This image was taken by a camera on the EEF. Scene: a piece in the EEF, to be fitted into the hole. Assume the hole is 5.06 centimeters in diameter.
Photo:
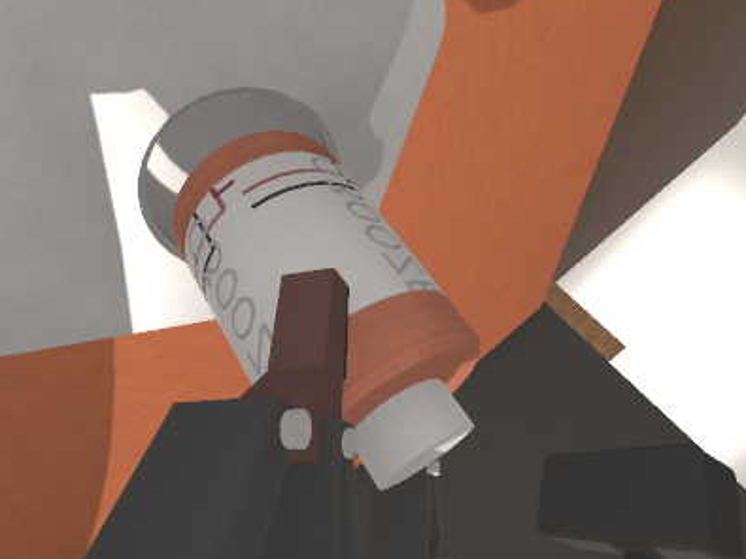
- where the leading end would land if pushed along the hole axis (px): (255, 200)
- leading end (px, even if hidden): (263, 212)
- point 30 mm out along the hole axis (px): (298, 270)
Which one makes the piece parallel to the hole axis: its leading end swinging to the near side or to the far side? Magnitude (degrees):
far side, 3°
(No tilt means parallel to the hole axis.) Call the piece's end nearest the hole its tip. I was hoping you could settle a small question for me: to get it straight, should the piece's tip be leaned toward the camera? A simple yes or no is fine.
No
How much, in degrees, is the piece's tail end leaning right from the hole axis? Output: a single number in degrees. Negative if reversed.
1
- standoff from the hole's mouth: 5.4 mm
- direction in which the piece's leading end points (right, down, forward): [-0.54, -0.78, 0.33]
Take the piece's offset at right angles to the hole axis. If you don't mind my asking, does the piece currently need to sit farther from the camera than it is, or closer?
closer
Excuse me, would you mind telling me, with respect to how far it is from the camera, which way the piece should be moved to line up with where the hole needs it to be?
Nearer the camera
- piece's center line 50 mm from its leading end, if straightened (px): (351, 350)
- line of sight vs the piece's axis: 45°
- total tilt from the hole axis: 3°
